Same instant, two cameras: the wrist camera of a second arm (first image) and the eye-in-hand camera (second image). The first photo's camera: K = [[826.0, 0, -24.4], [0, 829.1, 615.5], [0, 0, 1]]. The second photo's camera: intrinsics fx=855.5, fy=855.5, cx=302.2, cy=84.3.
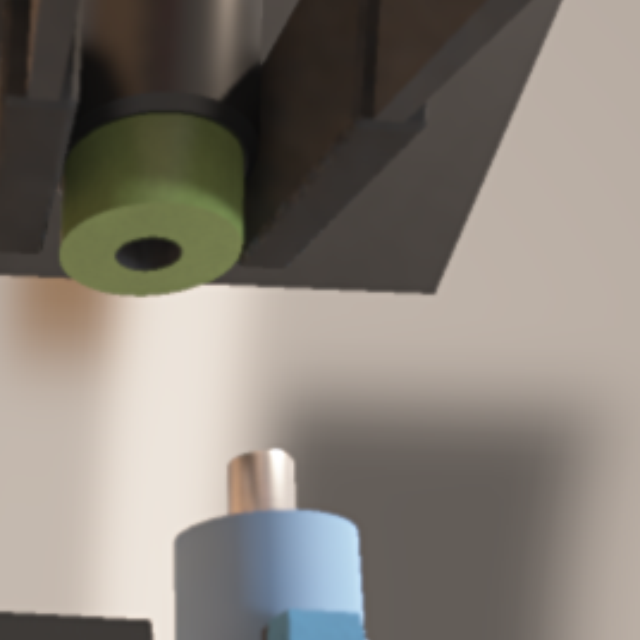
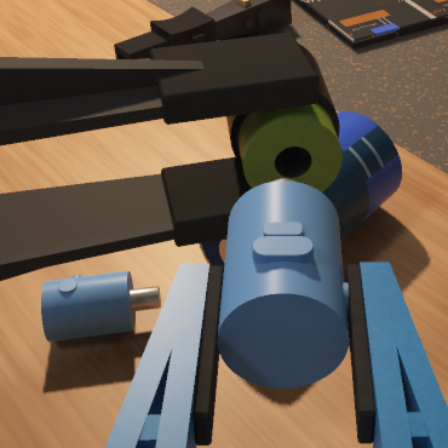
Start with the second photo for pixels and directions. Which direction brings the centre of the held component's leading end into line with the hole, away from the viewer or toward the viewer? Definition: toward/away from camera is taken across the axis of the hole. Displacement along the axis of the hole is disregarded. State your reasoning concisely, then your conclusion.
The second photo: leading end at (284, 193), hole at (293, 162)
The first photo: leading end at (259, 463), hole at (148, 254)
Let g be the gap along the axis, d the offset away from the second photo's camera, and s the offset to the right in the second photo
s ≈ -2.9 mm
In the second photo it looks 4.4 mm out along the axis: 0.58 g + 0.81 d + 0.01 s = 4.4
In the first photo it looks 19.1 mm out along the axis: 0.88 g - 0.01 d + 0.48 s = 19.1
Solving: g = 23.2 mm, d = -11.1 mm
Final answer: away

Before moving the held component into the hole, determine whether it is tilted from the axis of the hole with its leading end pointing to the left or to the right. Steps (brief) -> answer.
Leading end at (284, 193)
30 mm back along its center line: (283, 336)
If it were straight, that would be at (318, 334)
The difference has a component of 34.4 px to the left
At about 7.9 px/mm, that's 34.4 / 7.9 = 4.4 mm
Its tail end leans asin(4.4 / 30) = 8° that way, so its leading end points to the right
Final answer: right
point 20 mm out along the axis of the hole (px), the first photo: (142, 440)
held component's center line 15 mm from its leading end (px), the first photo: (264, 613)
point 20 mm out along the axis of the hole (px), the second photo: (311, 229)
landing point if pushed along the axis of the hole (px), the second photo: (265, 117)
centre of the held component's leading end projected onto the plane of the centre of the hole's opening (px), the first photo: (263, 234)
